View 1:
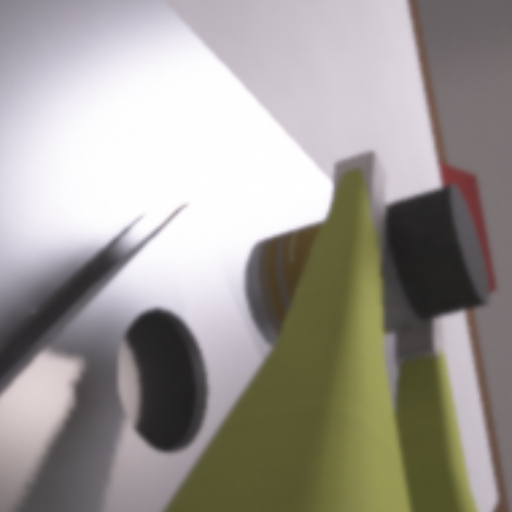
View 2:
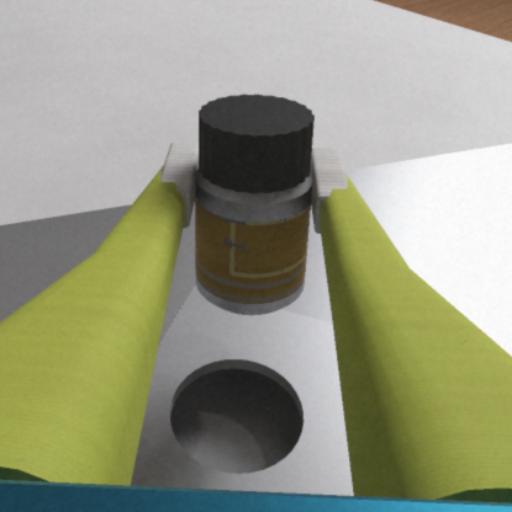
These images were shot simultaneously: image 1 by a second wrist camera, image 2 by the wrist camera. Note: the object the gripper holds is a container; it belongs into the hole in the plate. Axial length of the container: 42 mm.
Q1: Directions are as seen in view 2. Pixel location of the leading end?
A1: (249, 286)
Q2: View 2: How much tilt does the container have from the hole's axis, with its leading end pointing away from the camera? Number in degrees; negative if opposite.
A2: -5
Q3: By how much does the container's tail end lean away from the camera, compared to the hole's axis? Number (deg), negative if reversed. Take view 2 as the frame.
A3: 5
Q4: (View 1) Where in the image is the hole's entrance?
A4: (166, 380)
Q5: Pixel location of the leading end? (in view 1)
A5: (270, 299)
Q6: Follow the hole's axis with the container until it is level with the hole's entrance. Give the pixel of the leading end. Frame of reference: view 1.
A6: (195, 311)
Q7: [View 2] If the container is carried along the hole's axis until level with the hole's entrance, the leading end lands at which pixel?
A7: (244, 345)
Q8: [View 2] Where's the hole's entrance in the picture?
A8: (237, 411)
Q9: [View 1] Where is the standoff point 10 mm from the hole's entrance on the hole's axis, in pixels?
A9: (207, 376)
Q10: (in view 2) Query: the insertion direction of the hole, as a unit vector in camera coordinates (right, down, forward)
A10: [-0.07, 0.87, 0.49]
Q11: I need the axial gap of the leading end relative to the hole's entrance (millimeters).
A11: 18
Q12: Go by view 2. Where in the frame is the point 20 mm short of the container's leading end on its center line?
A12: (252, 208)
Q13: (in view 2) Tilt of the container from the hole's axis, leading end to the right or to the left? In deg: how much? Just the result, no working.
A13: 2 degrees right
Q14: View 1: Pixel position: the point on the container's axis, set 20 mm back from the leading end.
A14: (361, 274)
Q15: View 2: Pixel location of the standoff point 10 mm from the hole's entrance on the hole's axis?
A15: (239, 378)
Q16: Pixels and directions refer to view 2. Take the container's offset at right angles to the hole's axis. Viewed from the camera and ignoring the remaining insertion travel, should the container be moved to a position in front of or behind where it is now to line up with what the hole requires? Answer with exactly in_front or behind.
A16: in_front
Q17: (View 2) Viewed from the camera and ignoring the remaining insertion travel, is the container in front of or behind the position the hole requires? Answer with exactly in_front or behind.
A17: behind
